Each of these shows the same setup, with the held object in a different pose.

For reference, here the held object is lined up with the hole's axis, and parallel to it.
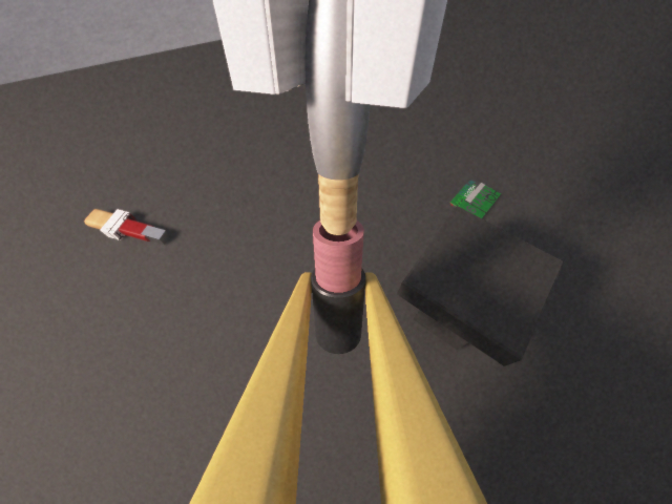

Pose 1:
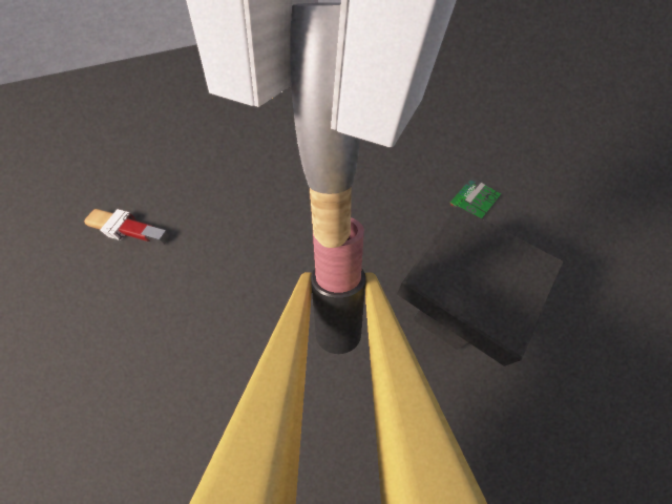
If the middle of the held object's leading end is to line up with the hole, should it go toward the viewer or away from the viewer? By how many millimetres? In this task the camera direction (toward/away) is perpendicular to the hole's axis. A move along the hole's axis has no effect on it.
Away, 4 mm
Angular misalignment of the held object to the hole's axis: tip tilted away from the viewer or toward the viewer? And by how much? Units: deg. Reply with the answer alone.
Away, 2°
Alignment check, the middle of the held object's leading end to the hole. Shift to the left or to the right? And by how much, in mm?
Right, 2 mm
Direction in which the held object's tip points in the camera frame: [0.01, 0.75, 0.66]
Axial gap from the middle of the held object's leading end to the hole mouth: 0 mm

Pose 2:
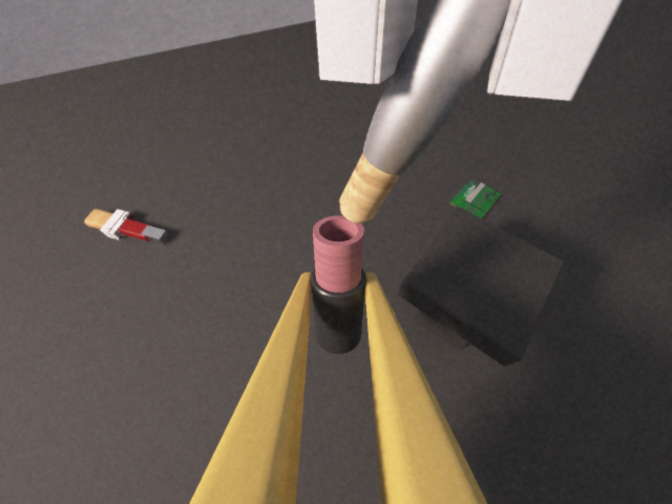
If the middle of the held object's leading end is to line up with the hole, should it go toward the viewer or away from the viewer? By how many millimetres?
Away, 2 mm
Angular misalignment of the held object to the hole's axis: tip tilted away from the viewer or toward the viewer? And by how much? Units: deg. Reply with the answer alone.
Away, 9°
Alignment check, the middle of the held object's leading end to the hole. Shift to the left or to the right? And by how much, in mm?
Left, 4 mm
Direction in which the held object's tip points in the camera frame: [-0.36, 0.62, 0.70]
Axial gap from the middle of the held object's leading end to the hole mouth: 7 mm

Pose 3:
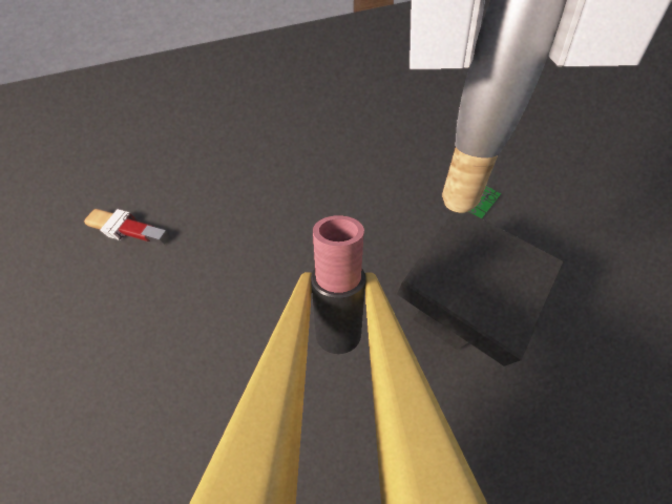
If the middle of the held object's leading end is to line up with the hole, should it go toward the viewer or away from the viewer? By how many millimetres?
Toward, 11 mm
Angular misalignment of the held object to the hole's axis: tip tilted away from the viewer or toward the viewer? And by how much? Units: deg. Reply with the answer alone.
Away, 5°
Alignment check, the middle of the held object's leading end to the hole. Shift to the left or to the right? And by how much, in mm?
Left, 30 mm
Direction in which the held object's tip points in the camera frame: [0.01, 0.71, 0.70]
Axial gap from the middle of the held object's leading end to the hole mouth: 5 mm

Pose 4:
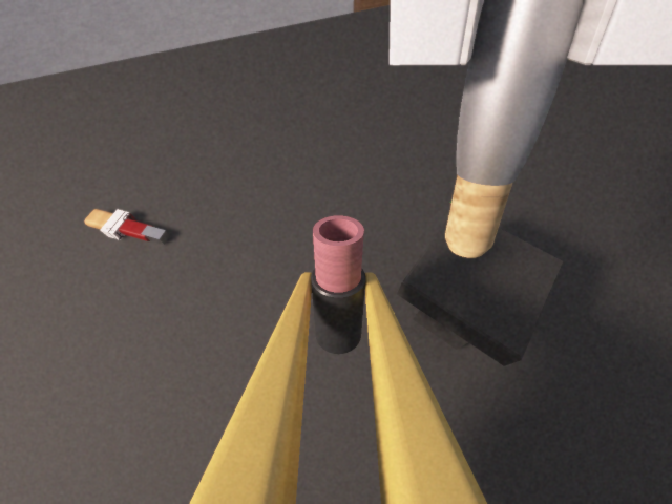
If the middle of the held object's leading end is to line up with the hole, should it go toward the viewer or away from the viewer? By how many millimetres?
Away, 9 mm
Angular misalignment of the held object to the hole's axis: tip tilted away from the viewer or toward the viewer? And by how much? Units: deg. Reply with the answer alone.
Toward, 4°
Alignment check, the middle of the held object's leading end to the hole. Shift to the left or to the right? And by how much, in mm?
Left, 30 mm
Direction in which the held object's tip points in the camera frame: [0.03, 0.82, 0.57]
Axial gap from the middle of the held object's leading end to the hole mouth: 7 mm
